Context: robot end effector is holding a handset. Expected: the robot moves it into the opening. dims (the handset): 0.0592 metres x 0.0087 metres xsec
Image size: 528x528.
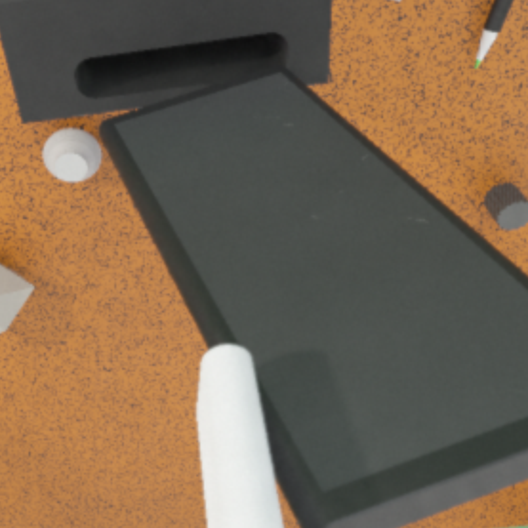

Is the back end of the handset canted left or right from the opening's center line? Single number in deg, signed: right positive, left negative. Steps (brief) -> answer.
Tip at (194, 104)
50 mm back along its center line: (264, 191)
If it were straight, that would be at (211, 199)
The difference has a component of 53.9 px right
At about 4.24 px/mm, that's 53.9 / 4.24 = 12.7 mm
Its back end leans asin(12.7 / 50) = 15° that way, so its tip points left
Final answer: 15
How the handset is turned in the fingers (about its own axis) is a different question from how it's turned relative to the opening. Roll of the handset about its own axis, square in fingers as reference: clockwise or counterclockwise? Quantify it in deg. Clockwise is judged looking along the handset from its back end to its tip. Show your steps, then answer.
Across its tip, its midline runs from (99, 134) to (287, 75)
Square in the fingers, that would run from (96, 116) to (286, 93)
So it's rolled about 11° counterclockwise
Final answer: 11° counterclockwise
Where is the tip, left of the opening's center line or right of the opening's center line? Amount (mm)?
2.1 mm right
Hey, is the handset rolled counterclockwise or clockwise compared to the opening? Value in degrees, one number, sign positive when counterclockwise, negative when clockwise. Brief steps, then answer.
Across its tip, its midline runs from (99, 134) to (287, 75)
Matched to the opening, that would run from (98, 129) to (287, 80)
So it's rolled about 3° counterclockwise
Final answer: 3
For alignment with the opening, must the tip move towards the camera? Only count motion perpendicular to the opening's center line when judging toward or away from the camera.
Yes
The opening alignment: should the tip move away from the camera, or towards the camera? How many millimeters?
8.5 mm towards
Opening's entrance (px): (180, 66)
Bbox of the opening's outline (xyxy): [71, 29, 288, 101]
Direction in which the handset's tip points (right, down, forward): [-0.26, -0.59, 0.77]
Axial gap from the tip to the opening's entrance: 8.8 mm
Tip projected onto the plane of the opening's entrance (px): (192, 91)
